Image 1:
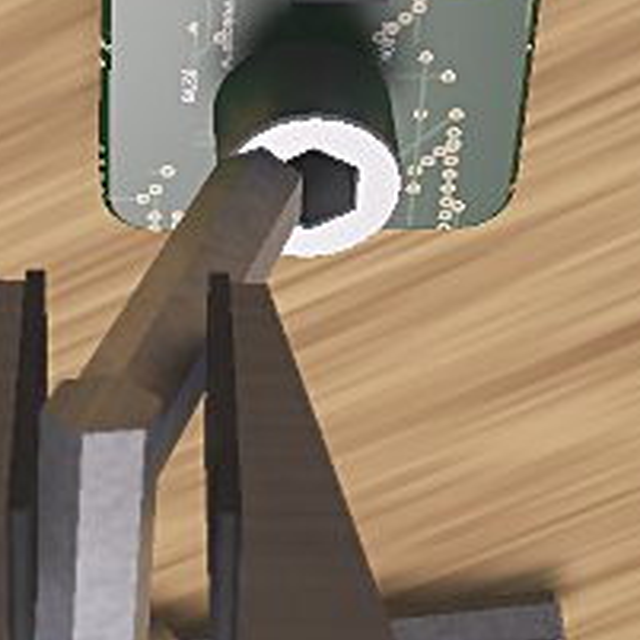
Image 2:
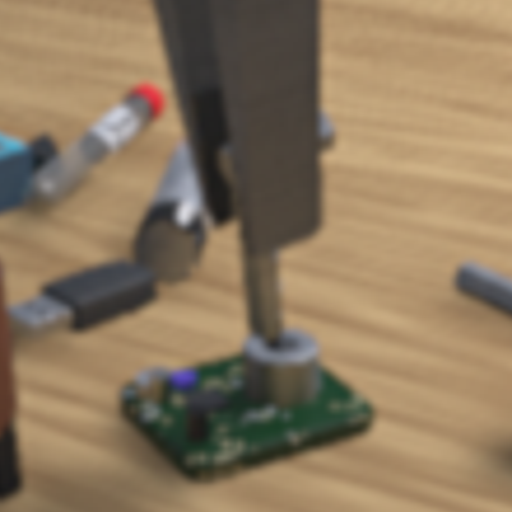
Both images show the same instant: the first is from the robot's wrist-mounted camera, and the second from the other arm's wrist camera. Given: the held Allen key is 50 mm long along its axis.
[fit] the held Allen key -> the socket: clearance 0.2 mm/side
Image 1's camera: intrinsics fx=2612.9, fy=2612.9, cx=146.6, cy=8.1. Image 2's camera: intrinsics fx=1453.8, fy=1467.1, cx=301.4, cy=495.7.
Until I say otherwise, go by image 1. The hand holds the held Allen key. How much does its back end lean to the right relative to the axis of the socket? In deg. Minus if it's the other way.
-16
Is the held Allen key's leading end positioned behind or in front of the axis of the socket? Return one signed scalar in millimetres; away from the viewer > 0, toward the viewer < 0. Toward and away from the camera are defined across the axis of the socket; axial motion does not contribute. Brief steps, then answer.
Image 1: tip at (260, 188), socket at (311, 189)
Image 2: tip at (266, 327), socket at (280, 343)
Let g be the gap along the axis, d the offset away from image 1's camera, and s the offset to the right in image 1
s ≈ -4.4 mm
In image 1 it looks -0.6 mm out along the axis: 0.64 g + 0.76 d + 0.01 s = -0.6
In image 2 it looks -3.0 mm across the axis (right is positive): 0.79 d - 0.62 s = -3.0
Solving: g = 7.7 mm, d = -7.3 mm
Answer: -7.3
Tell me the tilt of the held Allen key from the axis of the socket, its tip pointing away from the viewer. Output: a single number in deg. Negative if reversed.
17
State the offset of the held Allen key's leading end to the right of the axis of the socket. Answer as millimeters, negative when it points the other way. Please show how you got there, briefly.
Tip at (260, 188), socket at (311, 189)
Gap along the axis ≈ 7.7 mm
Pushed straight in, it lands at (254, 131)
Its miss has a component of 49.7 px to the left
Scale that way ≈ 11.38 px/mm
Offset = 49.7 / 11.38 = 4.4 mm
Answer: -4.4
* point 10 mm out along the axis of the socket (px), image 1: (320, 264)
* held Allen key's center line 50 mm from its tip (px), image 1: (82, 486)
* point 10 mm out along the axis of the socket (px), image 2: (280, 301)
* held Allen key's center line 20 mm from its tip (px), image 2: (259, 261)
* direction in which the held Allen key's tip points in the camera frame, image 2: [0.04, 0.56, 0.83]
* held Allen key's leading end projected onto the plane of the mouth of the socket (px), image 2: (266, 360)
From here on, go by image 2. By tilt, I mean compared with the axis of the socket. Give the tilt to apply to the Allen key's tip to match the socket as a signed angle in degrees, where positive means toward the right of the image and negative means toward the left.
-3°
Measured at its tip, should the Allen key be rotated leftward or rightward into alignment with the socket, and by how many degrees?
Leftward, 3°
